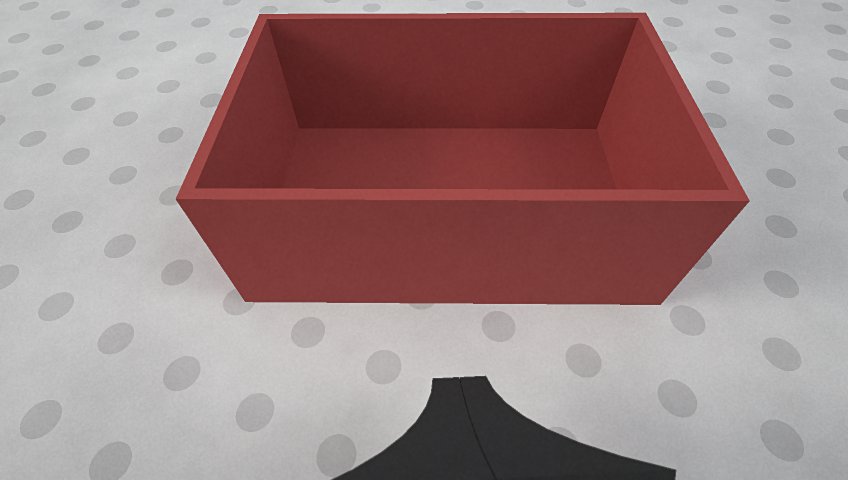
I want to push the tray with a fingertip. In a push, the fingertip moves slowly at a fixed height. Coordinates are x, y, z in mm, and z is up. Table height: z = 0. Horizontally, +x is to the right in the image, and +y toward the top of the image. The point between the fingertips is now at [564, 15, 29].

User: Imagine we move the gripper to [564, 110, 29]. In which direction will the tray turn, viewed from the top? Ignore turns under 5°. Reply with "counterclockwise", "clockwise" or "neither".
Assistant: neither
